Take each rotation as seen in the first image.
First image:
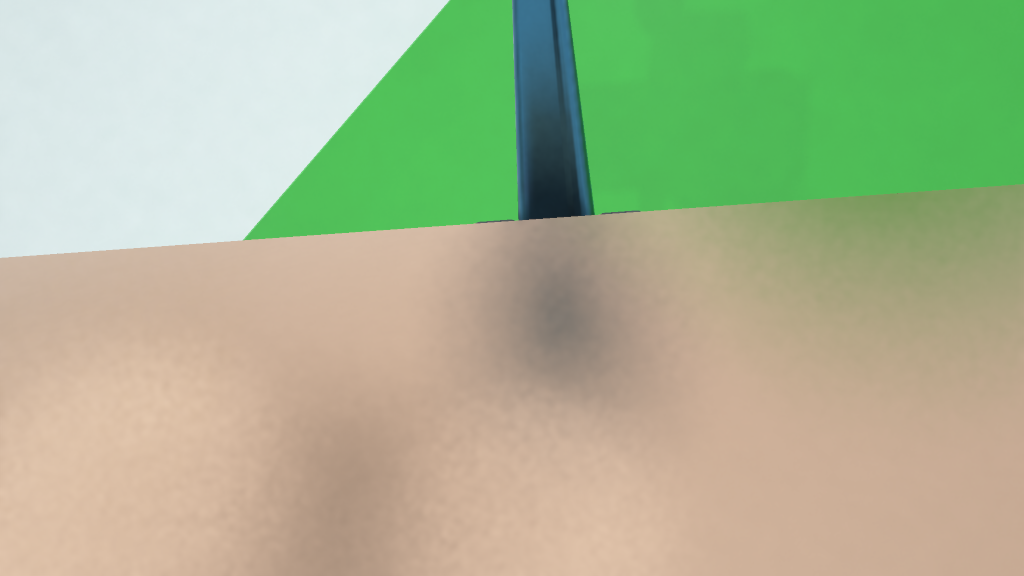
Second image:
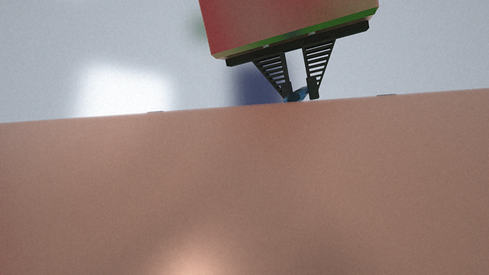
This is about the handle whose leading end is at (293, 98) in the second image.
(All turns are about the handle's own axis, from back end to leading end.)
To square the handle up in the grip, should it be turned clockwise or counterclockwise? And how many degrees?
counterclockwise, 19 degrees

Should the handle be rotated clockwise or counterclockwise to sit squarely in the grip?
counterclockwise
